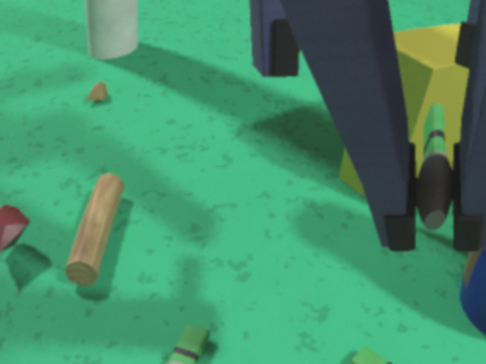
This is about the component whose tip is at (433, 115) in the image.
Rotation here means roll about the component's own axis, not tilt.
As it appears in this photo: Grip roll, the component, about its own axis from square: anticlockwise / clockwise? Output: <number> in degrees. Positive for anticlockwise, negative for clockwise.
-15

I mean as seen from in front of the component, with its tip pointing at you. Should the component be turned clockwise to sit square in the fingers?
yes

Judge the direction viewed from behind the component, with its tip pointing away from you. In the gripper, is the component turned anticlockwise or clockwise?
clockwise

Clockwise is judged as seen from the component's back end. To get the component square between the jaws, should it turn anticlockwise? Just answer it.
yes
